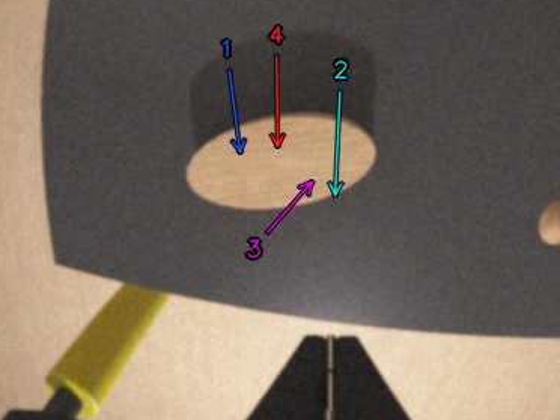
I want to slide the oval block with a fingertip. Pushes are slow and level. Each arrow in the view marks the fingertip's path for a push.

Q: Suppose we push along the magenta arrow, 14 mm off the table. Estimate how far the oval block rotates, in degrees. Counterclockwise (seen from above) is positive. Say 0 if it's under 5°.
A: 17
